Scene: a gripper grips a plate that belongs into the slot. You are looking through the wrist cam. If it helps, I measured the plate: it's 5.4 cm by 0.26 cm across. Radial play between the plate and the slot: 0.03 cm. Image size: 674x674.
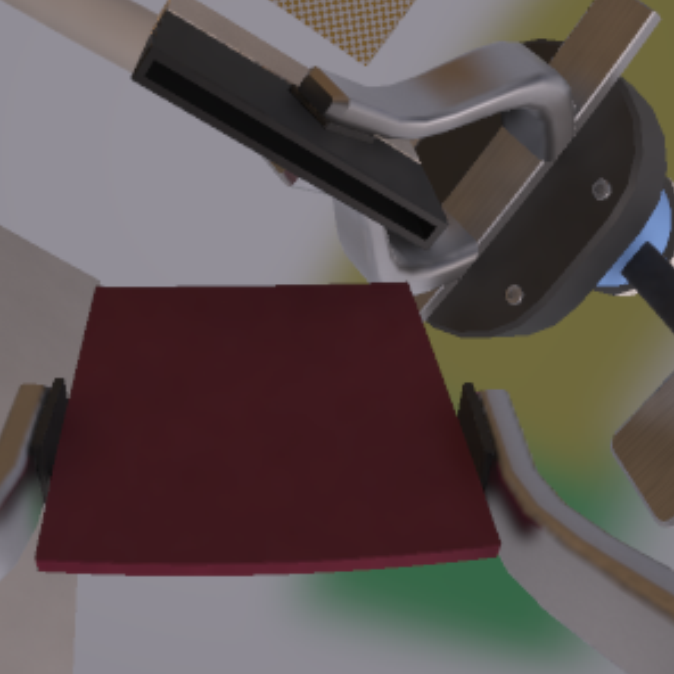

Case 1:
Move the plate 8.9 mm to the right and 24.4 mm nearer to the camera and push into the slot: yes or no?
No. Twist the plate 32° clockwise, as seen from its tail end. Then make that move, and guide it straight in.
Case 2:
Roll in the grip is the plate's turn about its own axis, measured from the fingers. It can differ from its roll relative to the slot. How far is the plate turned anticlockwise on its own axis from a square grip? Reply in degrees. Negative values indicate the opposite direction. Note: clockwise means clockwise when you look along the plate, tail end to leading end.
0
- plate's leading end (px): (252, 291)
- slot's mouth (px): (297, 155)
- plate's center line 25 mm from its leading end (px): (258, 383)
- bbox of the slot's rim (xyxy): [143, 59, 437, 241]
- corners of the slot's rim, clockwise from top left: (154, 59), (437, 227), (425, 241), (143, 76)
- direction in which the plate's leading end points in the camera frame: [-0.05, -0.40, 0.92]
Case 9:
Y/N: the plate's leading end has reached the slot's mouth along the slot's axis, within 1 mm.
yes
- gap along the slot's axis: 0.9 mm
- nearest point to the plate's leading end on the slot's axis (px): (298, 157)
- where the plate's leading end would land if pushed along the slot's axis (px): (252, 288)
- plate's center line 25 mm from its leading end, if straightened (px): (253, 382)
